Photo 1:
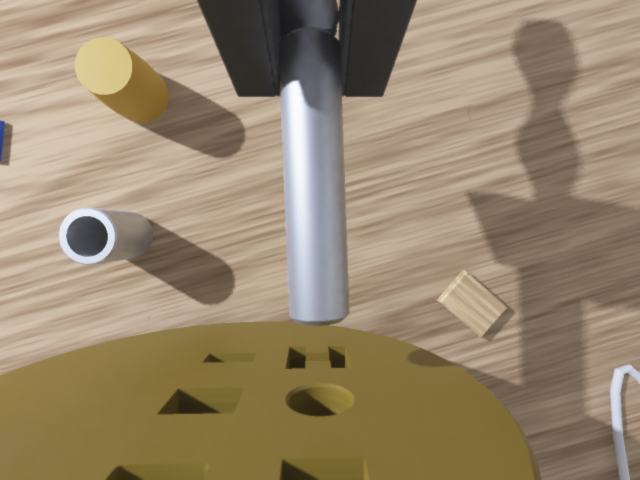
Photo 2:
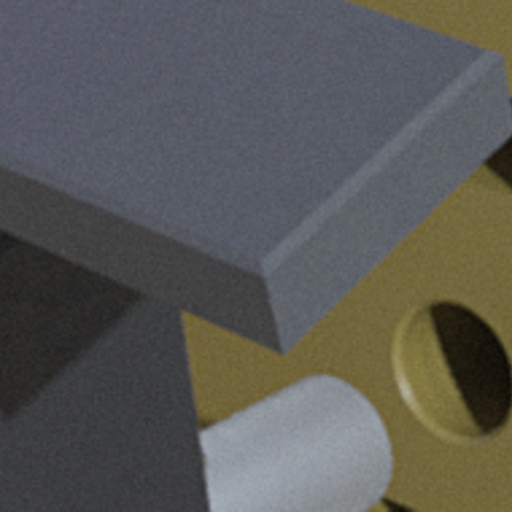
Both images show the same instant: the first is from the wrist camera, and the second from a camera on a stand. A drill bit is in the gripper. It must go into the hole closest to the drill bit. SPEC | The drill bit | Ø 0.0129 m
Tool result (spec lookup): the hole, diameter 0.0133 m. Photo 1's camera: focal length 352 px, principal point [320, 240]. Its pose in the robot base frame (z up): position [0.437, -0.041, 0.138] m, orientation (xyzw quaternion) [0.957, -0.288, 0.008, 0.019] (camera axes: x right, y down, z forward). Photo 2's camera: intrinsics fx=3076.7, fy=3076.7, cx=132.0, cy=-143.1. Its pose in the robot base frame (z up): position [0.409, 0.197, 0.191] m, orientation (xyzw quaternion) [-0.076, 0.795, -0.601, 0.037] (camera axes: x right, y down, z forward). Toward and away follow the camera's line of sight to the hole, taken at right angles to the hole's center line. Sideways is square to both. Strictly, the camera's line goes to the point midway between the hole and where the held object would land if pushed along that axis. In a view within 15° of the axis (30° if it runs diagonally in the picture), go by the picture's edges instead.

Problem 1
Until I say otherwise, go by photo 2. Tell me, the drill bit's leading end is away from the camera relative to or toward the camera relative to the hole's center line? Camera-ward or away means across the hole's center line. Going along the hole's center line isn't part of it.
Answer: away
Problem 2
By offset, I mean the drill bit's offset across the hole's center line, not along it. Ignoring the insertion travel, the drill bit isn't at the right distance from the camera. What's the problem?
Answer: It's too far from the camera.
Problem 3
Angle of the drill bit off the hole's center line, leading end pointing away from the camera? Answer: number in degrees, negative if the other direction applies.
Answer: +1
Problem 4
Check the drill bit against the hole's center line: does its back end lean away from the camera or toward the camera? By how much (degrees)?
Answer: 1 degree toward
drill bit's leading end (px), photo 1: [319, 319]
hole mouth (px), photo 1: [319, 398]
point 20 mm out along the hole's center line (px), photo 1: [319, 303]
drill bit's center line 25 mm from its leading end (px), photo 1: [315, 201]
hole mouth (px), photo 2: [453, 371]
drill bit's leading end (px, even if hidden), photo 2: [343, 439]
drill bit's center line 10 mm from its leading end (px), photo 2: [274, 476]
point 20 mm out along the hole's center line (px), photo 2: [318, 438]
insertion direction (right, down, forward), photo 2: [0.68, -0.18, 0.71]
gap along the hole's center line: 16.4 mm
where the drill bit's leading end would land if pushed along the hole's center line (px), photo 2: [452, 384]
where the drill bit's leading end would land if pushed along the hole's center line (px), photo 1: [319, 395]
